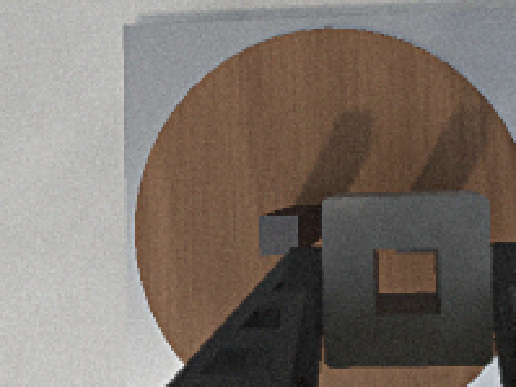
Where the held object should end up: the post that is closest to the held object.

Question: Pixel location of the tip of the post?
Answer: (415, 233)
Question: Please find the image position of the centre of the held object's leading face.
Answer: (406, 264)
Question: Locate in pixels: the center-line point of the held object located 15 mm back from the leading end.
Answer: (406, 279)
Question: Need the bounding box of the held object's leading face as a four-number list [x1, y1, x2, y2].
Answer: [332, 189, 481, 339]
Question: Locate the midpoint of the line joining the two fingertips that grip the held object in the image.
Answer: (406, 260)
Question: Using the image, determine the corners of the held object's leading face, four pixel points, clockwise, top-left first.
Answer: (332, 193), (477, 189), (481, 336), (335, 339)
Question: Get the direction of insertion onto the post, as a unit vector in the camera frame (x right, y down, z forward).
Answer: [0.08, 0.03, 1.00]
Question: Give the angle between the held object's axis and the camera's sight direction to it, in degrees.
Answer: 10°
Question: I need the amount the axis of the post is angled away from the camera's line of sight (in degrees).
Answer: 7°
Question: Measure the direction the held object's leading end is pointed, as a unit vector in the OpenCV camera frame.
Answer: [0.02, 0.03, 1.00]
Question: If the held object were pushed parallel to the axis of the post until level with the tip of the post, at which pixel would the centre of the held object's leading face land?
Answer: (412, 244)
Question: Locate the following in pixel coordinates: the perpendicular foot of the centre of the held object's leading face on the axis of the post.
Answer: (409, 251)
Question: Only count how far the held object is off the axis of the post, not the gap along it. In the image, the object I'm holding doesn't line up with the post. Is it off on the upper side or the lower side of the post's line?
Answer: lower
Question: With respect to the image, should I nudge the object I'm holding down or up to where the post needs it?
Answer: up
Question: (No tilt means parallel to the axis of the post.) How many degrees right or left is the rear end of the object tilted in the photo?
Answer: 3° right.
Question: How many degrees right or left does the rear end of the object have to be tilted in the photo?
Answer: 3° left.
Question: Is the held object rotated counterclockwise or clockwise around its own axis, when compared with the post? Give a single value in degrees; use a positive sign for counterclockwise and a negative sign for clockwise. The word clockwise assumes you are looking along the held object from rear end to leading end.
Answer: 0
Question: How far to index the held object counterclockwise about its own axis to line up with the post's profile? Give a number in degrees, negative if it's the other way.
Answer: 0
